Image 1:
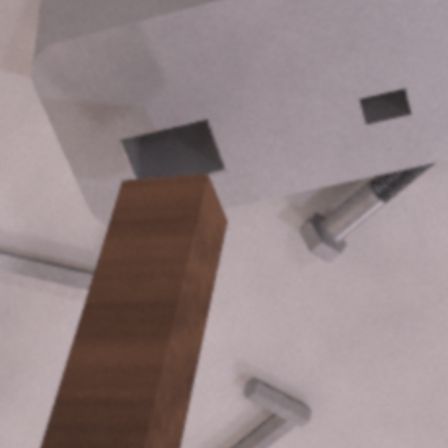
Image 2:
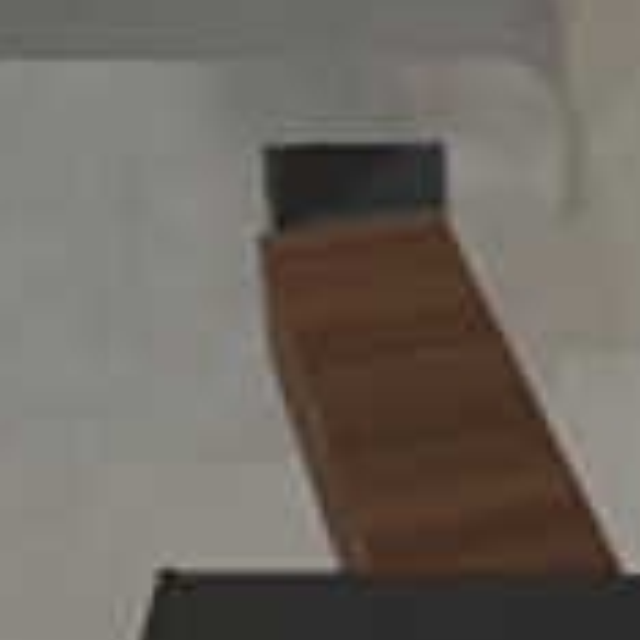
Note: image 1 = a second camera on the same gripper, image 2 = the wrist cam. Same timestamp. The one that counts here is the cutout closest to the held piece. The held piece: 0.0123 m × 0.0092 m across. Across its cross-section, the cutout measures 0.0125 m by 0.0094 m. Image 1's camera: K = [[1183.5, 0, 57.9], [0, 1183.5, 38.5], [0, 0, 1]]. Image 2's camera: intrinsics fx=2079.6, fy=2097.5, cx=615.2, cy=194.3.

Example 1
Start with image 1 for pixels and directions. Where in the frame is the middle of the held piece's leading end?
(175, 200)

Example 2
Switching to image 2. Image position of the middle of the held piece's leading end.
(353, 279)

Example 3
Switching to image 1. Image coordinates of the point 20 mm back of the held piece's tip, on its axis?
(144, 320)

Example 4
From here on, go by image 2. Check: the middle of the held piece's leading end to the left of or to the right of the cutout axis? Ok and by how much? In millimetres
0 mm

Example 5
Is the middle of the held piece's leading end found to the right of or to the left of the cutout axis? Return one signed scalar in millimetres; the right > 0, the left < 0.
0

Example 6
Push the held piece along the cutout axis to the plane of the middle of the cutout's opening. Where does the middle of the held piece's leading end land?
(356, 203)

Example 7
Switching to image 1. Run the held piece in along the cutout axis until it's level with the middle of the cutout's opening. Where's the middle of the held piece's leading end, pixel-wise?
(173, 155)

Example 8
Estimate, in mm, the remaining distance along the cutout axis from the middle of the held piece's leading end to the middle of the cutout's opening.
9 mm

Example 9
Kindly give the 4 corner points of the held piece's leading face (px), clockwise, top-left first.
(122, 180), (208, 173), (228, 221), (143, 226)

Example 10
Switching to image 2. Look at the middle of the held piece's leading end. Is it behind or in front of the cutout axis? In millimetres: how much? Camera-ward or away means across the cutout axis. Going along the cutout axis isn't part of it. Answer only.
0 mm

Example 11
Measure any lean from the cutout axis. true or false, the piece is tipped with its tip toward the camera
false

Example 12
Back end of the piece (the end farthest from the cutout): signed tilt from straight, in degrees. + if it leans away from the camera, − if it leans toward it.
-4°

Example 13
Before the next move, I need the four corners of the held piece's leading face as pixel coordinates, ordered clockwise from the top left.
(257, 235), (439, 206), (443, 322), (267, 352)

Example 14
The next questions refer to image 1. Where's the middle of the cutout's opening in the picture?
(172, 156)

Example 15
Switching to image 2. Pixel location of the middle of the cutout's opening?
(357, 203)

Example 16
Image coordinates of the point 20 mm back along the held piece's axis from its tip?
(423, 451)

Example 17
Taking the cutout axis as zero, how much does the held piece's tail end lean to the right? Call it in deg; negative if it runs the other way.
13

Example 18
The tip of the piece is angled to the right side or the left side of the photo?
It is angled to the left side.

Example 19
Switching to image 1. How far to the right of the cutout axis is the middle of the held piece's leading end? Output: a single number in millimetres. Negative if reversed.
0
